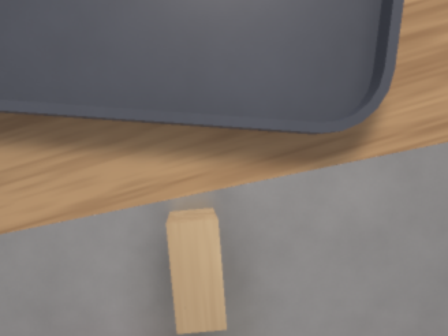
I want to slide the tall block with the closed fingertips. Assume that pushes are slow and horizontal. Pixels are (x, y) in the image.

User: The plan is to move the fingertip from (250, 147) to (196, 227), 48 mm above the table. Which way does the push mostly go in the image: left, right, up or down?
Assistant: down

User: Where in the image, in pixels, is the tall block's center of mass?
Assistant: (196, 265)

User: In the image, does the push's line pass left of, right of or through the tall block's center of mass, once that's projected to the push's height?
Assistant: Left of it

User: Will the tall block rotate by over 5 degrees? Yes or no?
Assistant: Yes
